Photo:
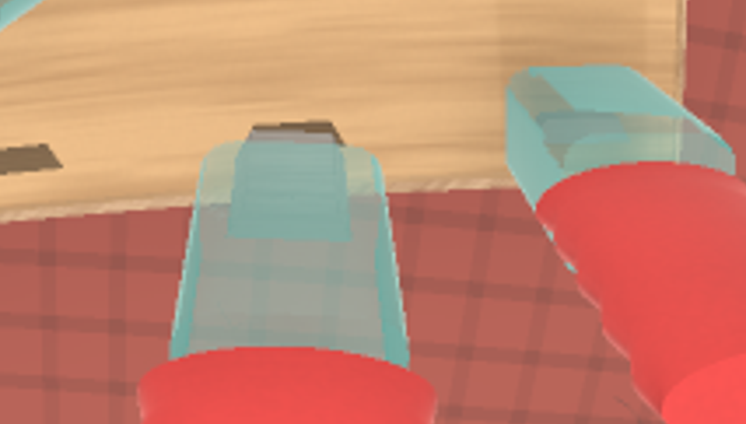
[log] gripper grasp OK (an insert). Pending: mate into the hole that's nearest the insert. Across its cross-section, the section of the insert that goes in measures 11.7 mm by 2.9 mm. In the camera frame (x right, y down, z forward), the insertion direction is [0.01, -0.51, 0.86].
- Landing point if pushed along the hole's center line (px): (291, 122)
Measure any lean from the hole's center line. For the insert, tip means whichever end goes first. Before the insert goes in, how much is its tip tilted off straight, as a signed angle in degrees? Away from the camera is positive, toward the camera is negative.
-8.1°
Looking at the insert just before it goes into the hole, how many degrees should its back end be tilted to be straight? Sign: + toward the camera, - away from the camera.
+8.1°
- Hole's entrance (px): (292, 136)
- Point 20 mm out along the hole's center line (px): (292, 190)
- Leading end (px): (291, 143)
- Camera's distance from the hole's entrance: 12.6 cm
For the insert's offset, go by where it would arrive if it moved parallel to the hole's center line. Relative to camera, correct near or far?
Far
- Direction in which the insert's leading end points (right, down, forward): [0.01, -0.62, 0.78]
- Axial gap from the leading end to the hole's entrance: 8.8 mm
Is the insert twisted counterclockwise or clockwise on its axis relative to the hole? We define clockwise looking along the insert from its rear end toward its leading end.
Clockwise
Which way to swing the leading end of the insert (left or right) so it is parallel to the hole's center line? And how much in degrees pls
Left, 0.1°
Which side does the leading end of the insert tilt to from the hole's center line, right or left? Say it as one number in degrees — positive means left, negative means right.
-0.1
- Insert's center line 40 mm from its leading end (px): (288, 360)
